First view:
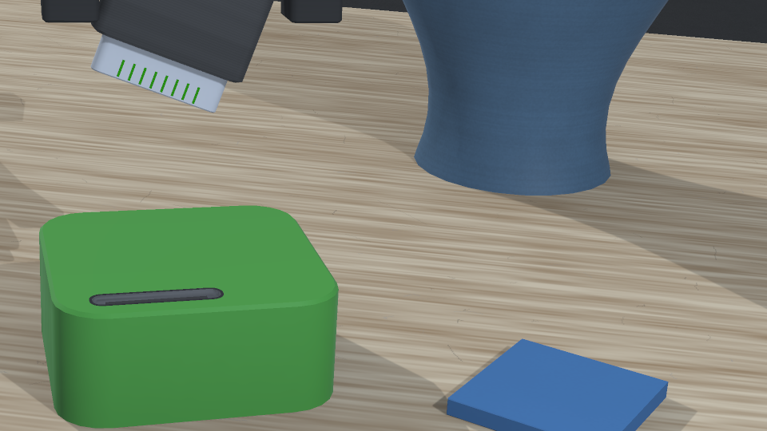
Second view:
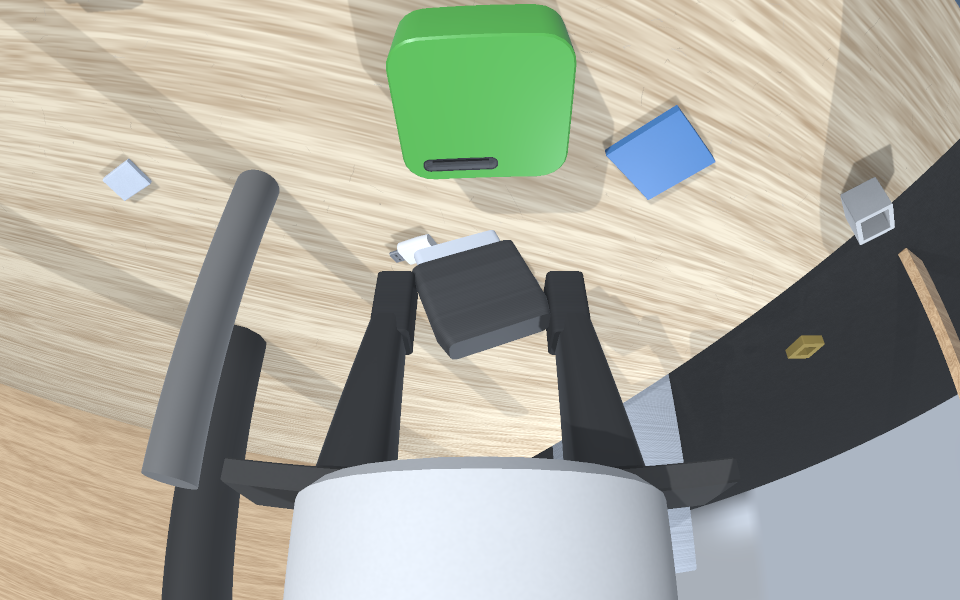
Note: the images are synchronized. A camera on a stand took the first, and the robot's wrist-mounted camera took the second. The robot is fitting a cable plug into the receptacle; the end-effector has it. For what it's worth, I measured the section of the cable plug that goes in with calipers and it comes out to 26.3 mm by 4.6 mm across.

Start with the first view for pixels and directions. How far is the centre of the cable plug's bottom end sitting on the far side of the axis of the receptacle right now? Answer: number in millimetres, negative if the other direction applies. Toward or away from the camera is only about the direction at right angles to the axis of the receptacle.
4

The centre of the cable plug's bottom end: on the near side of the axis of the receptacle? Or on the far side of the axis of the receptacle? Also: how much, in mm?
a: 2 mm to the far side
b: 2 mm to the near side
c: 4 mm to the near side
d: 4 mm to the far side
d

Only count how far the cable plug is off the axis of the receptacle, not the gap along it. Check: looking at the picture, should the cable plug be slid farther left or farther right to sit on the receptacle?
Farther right

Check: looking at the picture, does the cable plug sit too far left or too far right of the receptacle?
Too far left

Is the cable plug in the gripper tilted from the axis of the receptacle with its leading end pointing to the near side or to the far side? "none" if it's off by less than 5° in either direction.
Near side

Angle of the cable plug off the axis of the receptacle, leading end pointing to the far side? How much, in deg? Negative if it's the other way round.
-8

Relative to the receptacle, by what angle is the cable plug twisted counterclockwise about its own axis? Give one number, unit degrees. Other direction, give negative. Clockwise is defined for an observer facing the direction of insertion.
-2

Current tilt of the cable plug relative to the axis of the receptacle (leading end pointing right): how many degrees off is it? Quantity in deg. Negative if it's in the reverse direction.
-20
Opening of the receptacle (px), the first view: (157, 296)
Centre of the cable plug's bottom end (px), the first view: (153, 90)
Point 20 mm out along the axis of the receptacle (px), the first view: (157, 206)
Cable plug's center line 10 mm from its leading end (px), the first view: (171, 43)
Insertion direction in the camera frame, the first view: [-0.06, 0.94, 0.35]
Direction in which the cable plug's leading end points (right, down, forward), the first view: [-0.38, 0.91, 0.15]
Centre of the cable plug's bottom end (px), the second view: (455, 244)
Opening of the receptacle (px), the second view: (460, 164)
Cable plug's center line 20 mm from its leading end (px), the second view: (478, 291)
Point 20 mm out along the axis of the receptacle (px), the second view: (459, 201)
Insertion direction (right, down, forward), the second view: [0.00, -0.83, 0.56]
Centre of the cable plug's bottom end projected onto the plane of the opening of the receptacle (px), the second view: (458, 155)
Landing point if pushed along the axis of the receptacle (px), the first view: (152, 288)

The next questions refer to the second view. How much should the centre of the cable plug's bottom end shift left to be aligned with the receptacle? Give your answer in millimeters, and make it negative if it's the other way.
-1

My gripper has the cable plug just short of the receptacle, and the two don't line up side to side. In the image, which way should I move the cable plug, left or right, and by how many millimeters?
Right, 1 mm

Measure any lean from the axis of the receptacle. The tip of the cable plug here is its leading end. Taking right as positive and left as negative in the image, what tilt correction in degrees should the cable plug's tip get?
20°

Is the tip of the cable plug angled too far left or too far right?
Too far left
